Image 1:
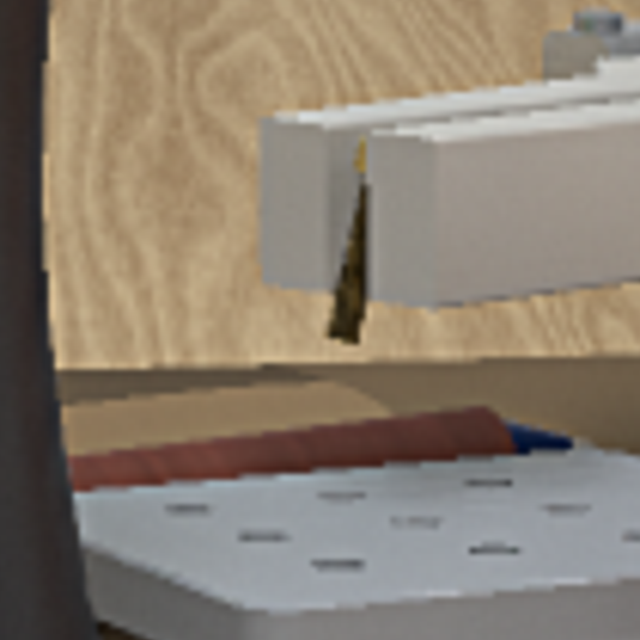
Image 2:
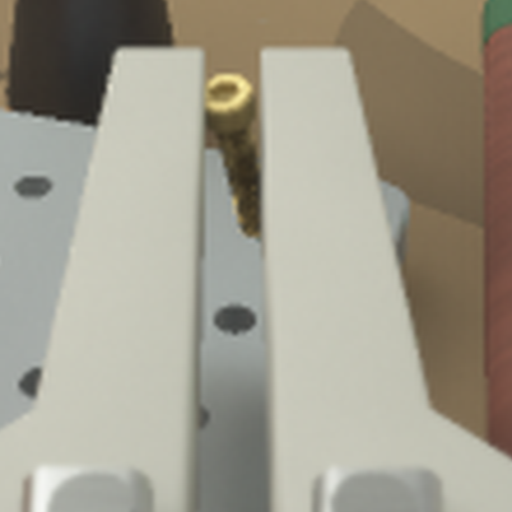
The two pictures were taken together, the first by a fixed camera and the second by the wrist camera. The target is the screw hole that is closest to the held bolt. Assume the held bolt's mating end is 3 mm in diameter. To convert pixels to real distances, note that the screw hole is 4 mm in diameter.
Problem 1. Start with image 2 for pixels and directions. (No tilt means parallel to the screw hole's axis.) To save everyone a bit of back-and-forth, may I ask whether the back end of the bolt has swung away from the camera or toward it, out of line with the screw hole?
Toward

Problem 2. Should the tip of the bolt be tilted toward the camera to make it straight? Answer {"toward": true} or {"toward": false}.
{"toward": true}

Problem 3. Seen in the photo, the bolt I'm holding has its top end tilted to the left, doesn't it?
Yes

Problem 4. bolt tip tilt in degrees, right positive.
9.9

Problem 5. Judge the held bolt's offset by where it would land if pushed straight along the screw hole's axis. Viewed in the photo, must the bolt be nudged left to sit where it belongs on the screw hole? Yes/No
Yes

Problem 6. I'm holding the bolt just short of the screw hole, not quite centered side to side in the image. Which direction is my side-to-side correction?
Leftward.

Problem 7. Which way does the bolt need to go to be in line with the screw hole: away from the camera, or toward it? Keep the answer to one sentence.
It needs to go away from the camera.

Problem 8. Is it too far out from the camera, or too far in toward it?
Too far in toward the camera, 2.1 mm.
